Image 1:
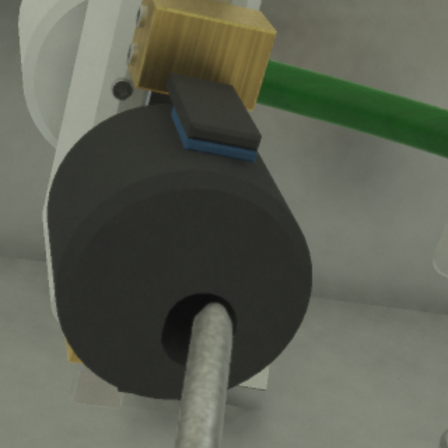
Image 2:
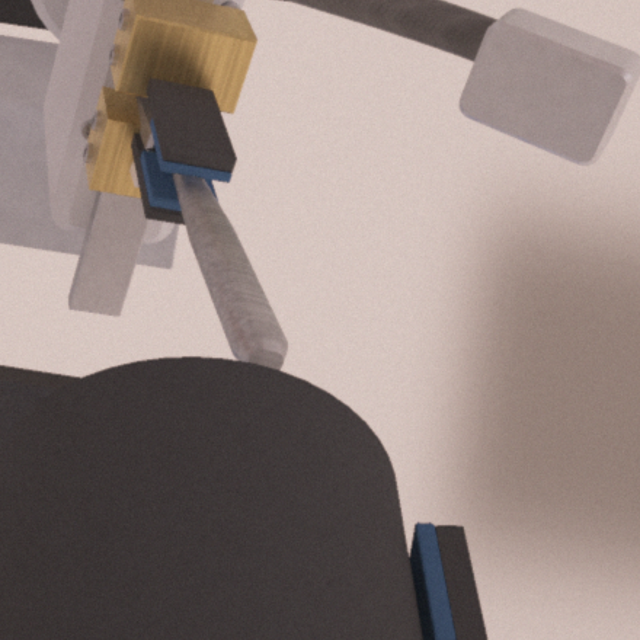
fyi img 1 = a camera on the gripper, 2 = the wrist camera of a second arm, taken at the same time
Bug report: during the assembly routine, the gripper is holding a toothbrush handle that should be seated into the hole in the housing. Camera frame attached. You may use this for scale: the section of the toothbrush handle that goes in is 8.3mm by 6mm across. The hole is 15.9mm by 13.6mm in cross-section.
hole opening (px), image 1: [199, 330]
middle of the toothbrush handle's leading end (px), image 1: [215, 315]
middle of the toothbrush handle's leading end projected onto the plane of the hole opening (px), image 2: [273, 501]

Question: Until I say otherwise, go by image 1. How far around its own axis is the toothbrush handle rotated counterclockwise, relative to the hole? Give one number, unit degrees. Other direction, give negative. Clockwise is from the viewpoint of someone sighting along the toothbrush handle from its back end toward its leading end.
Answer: 20

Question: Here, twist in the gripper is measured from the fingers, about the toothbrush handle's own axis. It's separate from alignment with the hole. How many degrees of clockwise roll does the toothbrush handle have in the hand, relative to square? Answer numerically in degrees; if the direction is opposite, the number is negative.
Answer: -5
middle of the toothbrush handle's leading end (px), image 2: [266, 361]
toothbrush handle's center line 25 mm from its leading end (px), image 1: [201, 418]

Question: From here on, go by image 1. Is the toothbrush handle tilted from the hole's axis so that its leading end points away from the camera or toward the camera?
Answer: toward

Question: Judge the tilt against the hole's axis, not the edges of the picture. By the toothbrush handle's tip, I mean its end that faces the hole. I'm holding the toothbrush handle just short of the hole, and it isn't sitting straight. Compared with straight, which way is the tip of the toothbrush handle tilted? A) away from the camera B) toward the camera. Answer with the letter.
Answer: B

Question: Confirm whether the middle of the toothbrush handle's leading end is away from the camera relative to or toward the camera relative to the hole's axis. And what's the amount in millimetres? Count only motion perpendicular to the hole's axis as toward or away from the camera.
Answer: toward, 16.8 mm

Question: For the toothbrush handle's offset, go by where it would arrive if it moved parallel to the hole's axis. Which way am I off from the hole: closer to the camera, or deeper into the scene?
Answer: Closer to the camera.
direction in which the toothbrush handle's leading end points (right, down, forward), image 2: [0.15, 0.39, -0.91]
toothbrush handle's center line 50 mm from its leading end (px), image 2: [203, 214]

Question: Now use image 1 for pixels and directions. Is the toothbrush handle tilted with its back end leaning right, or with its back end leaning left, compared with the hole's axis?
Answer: left

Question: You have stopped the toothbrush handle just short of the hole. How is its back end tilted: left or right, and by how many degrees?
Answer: Left, 15°
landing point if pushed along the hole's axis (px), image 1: [191, 248]
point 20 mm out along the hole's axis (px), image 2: [146, 350]
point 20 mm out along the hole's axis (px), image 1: [217, 389]
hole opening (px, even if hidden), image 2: [138, 466]
